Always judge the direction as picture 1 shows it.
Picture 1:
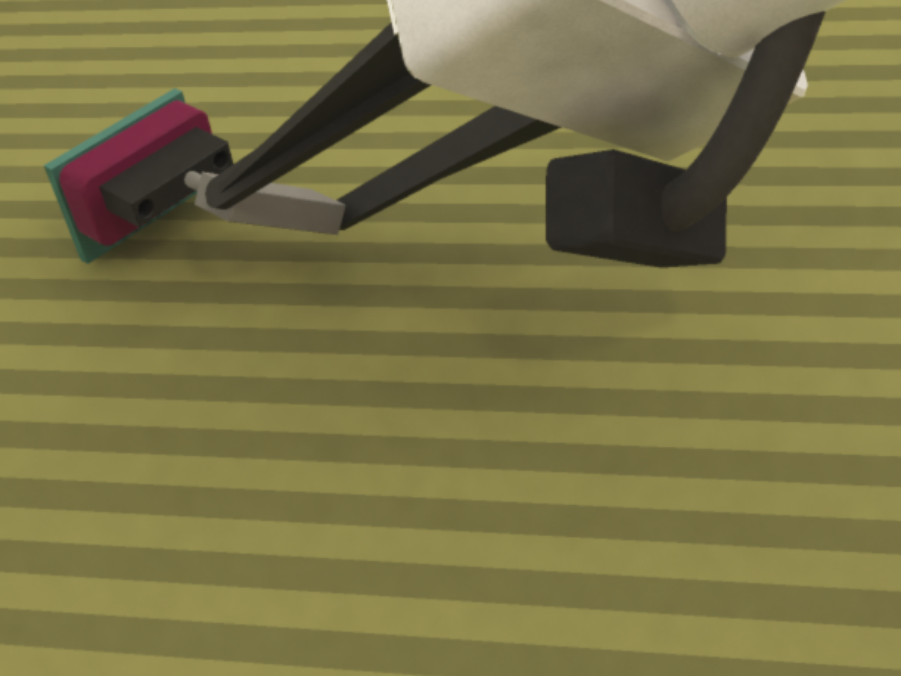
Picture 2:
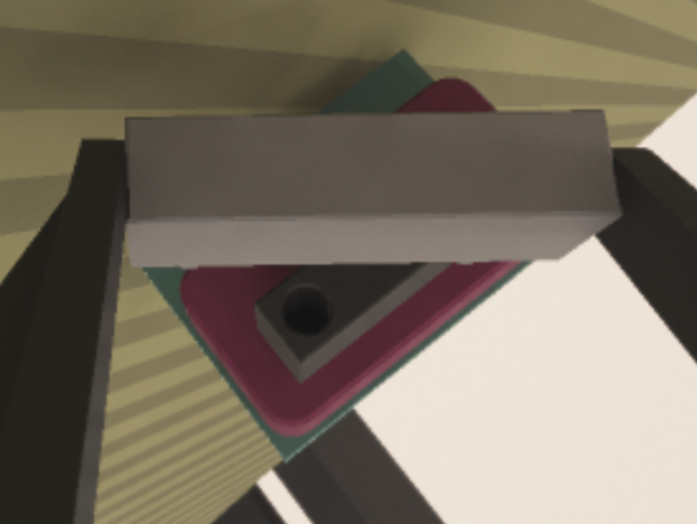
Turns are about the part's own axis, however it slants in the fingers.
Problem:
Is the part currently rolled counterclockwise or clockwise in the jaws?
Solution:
counterclockwise
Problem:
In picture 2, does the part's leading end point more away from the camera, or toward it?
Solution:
away
